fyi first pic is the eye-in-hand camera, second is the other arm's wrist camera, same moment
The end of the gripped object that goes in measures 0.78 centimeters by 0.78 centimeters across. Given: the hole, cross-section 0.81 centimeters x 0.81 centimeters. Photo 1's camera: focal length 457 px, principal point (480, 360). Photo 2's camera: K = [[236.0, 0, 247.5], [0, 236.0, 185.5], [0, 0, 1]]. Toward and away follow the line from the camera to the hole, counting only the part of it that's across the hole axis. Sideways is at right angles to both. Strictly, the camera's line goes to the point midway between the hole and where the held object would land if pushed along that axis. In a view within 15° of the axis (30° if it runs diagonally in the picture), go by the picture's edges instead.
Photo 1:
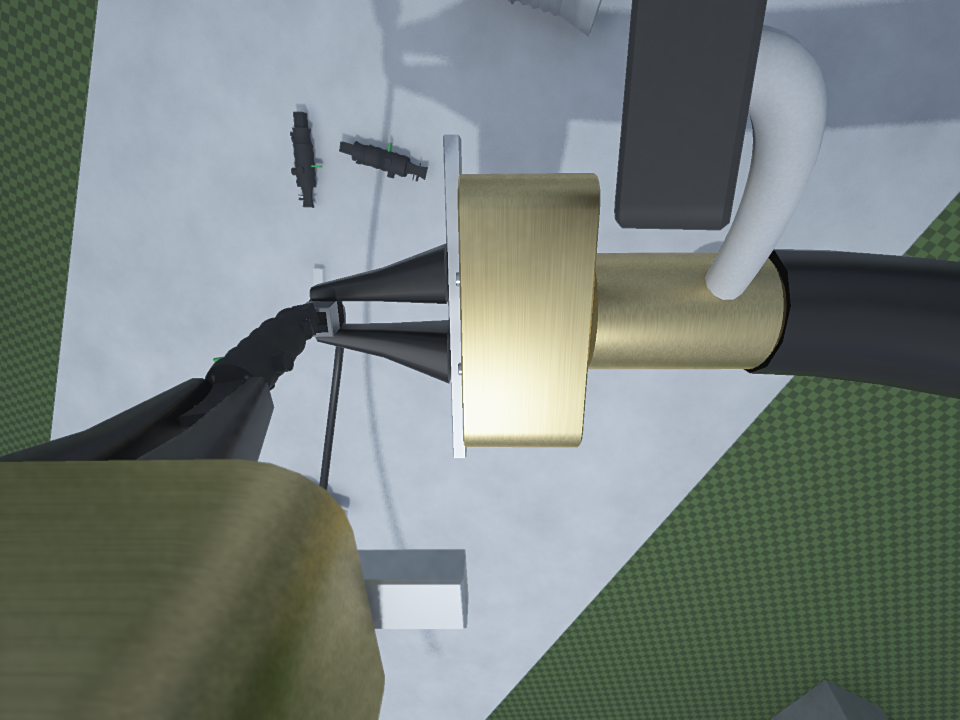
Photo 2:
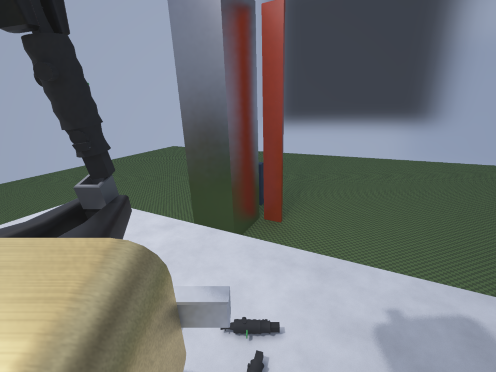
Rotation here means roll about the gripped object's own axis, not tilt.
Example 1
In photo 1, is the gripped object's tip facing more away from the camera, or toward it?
Away

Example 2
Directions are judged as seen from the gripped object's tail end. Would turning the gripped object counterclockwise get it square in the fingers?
No

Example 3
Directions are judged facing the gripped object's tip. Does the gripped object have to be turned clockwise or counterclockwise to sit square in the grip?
Counterclockwise

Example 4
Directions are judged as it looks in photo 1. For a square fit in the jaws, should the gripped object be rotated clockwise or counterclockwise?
Clockwise
